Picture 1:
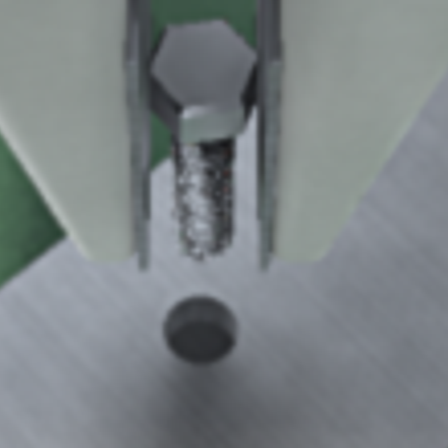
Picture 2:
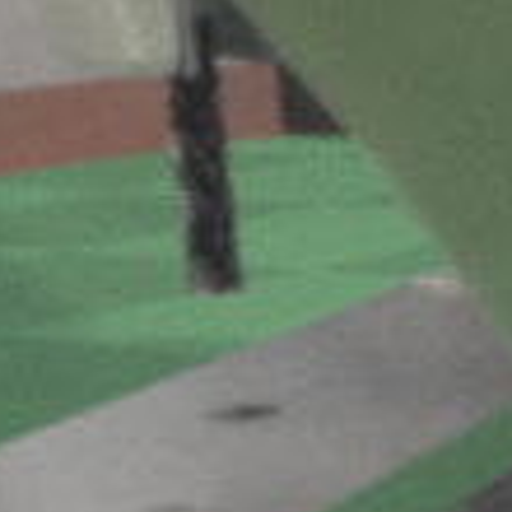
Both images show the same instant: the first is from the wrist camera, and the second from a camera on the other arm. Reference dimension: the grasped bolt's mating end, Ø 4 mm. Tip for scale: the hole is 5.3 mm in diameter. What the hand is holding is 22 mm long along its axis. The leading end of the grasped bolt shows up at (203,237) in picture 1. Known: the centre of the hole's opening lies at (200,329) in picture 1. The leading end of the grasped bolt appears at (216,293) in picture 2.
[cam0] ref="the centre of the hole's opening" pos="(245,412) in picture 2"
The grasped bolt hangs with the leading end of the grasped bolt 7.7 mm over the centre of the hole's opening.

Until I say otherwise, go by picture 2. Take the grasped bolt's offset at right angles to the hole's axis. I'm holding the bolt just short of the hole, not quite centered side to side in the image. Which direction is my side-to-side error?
Leftward.

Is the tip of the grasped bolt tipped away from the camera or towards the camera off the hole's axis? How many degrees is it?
0.0 deg

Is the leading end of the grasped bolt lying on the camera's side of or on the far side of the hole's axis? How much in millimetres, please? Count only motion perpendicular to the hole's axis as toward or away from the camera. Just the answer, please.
far side, 3 mm

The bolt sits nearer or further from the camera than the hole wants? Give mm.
Further, 3 mm.
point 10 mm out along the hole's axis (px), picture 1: (200,266)
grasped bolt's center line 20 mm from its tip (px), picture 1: (203,80)
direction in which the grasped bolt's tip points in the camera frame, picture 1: [0.00, 0.45, 0.89]
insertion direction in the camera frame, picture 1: [0.00, 0.45, 0.89]
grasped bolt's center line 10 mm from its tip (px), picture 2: (199,143)
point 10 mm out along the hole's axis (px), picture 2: (228,264)
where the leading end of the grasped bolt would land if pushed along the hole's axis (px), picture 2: (229,405)
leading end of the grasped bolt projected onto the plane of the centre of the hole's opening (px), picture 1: (203,286)

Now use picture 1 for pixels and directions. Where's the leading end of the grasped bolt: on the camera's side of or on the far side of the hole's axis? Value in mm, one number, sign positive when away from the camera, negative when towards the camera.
3

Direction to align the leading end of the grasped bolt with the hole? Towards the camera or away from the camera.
towards

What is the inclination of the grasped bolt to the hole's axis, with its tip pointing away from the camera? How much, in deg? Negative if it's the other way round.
0.0
